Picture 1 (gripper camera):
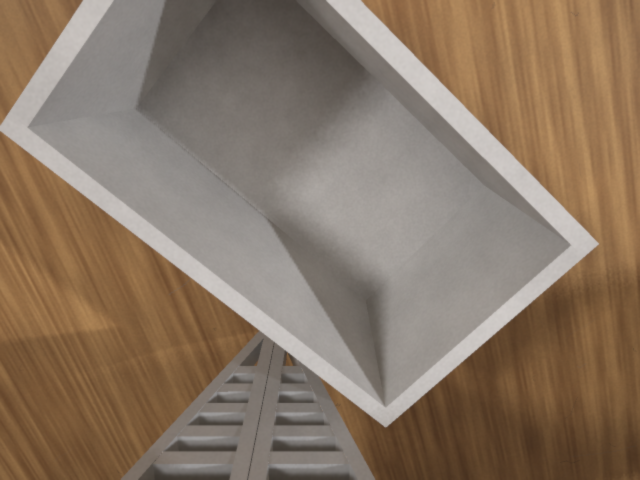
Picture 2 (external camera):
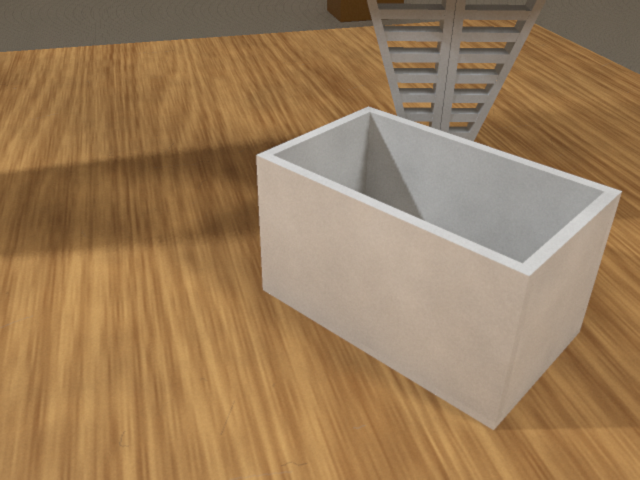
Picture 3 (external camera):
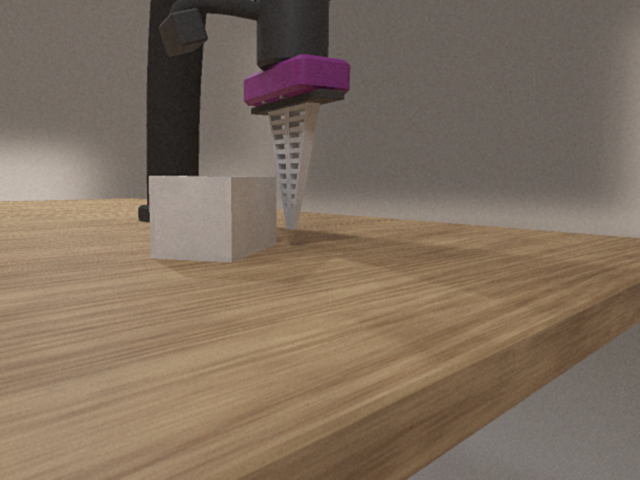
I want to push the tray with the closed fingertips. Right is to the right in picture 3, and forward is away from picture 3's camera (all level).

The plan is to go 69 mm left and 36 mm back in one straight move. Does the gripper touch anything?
Yes.
